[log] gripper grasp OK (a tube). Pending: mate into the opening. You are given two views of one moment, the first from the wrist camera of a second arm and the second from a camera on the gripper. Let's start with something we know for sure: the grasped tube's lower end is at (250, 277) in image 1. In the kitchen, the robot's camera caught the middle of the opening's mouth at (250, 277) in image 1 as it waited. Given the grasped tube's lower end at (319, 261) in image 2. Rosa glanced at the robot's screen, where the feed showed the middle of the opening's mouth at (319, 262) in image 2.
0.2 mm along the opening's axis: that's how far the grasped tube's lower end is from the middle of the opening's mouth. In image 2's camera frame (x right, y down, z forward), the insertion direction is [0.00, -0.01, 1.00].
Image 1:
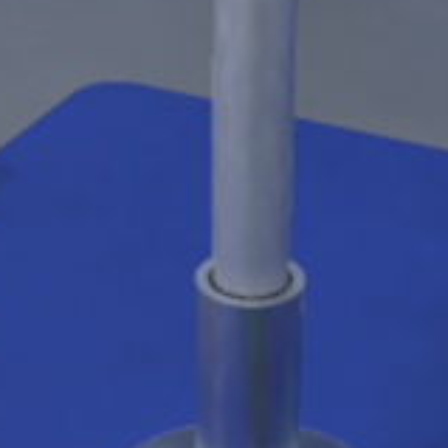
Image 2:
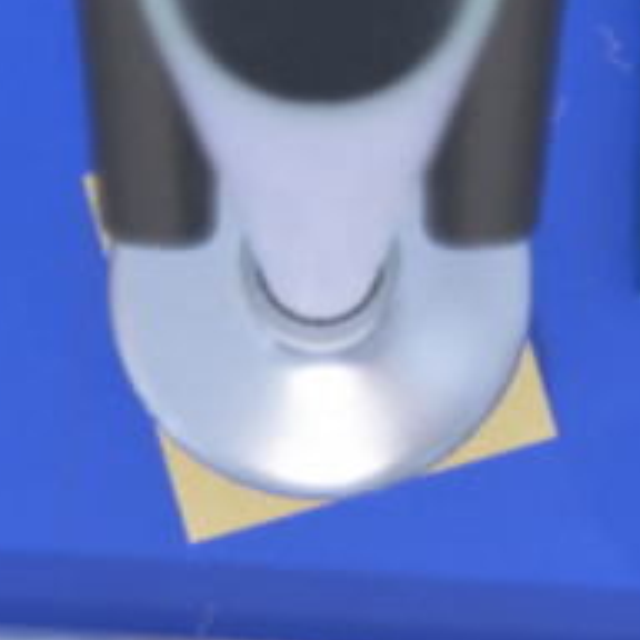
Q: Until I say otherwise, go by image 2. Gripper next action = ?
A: It's lined up and straight, so guide it straight in.
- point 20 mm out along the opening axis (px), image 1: (253, 140)
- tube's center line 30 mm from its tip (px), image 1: (254, 64)
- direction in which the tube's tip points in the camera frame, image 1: [-0.07, 0.83, 0.55]
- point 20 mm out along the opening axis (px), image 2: (319, 246)
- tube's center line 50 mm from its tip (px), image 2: (319, 215)
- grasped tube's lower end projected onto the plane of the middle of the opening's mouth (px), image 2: (319, 262)
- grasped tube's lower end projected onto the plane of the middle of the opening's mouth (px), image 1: (250, 277)
